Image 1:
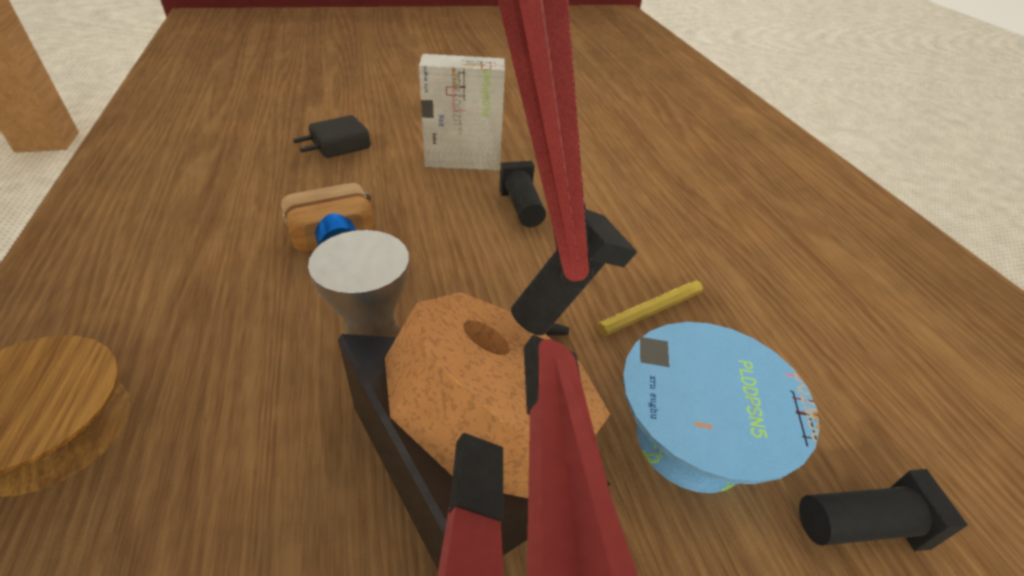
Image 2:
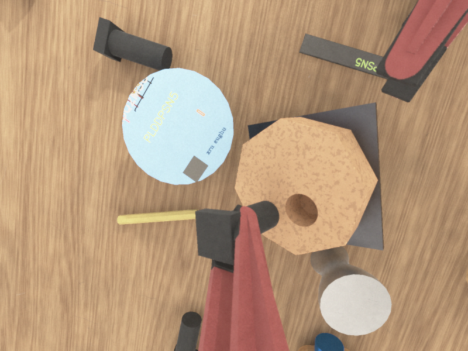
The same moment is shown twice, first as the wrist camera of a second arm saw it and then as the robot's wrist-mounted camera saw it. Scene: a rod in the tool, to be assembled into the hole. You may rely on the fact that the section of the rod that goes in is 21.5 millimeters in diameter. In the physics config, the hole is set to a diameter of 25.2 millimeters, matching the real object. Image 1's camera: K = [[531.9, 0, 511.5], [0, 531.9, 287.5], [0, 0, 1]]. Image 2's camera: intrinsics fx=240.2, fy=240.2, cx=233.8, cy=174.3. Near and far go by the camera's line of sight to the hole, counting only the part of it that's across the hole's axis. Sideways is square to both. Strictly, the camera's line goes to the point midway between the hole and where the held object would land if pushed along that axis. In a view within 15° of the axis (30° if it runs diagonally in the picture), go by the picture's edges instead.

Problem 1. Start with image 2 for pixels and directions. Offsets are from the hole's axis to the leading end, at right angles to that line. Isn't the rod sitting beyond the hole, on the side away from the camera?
Yes
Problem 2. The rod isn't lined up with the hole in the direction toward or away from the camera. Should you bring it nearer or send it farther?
Nearer
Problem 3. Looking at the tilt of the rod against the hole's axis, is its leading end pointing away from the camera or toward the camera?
Away
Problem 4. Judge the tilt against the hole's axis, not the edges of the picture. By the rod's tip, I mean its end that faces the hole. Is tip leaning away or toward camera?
away
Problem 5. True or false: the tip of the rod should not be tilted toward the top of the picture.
False
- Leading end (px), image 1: (528, 319)
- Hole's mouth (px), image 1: (486, 337)
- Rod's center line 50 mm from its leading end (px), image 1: (591, 243)
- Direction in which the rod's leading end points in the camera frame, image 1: [-0.55, 0.71, 0.43]
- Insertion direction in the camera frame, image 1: [-0.51, 0.80, 0.32]
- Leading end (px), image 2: (266, 214)
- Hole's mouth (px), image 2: (300, 210)
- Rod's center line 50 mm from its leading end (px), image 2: (223, 232)
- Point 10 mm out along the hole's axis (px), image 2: (294, 214)
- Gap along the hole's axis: 11.8 mm
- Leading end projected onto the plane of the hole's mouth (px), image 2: (274, 209)
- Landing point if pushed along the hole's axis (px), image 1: (516, 337)
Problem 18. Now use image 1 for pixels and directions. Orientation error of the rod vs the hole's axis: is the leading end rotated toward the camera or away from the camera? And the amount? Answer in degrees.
Away, 6 degrees
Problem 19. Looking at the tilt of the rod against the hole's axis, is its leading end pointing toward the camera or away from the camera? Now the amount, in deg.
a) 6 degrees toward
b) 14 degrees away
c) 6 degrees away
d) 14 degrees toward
c
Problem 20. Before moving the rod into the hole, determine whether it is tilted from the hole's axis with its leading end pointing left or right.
Left
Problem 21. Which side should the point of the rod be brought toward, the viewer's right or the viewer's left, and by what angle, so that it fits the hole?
The viewer's right, 5°
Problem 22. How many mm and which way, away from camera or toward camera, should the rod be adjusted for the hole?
18.8 mm toward the camera.
